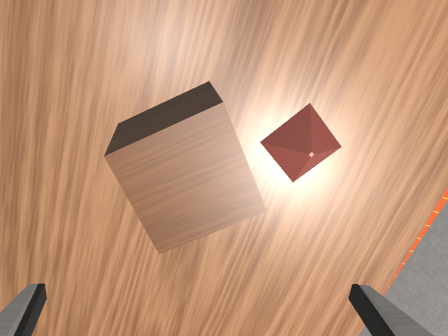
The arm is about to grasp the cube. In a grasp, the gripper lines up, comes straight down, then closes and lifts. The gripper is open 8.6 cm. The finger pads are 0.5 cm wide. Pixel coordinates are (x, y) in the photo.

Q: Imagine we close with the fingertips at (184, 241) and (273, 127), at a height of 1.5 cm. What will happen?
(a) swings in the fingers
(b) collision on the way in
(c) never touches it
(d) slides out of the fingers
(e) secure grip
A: d
